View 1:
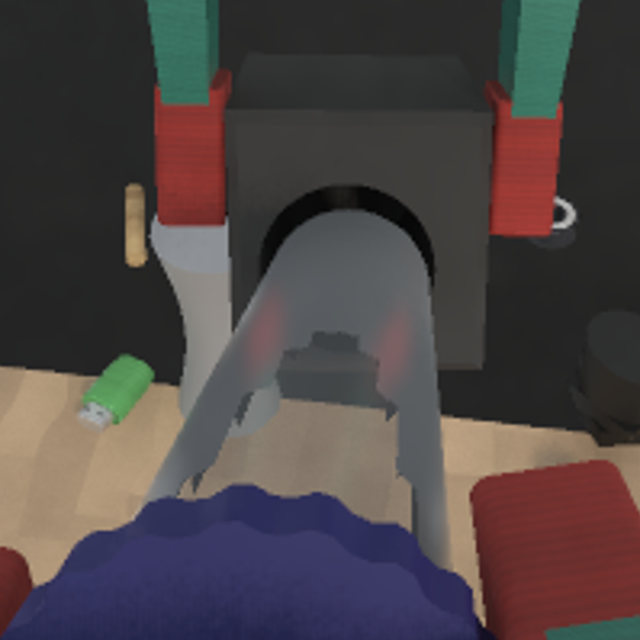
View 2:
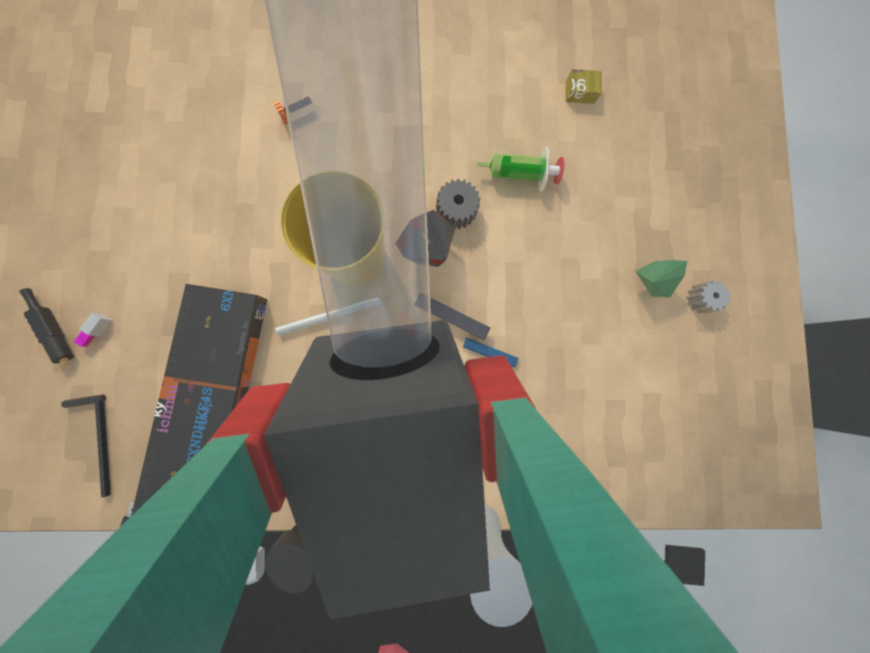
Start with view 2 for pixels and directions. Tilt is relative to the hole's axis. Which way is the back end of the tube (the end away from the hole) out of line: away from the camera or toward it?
Toward it
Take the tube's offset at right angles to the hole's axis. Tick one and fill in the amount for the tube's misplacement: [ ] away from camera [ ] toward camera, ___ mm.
Away from camera, 2.6 mm
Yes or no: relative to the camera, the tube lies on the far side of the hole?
Yes
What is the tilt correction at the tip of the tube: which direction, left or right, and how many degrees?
Right, 3°
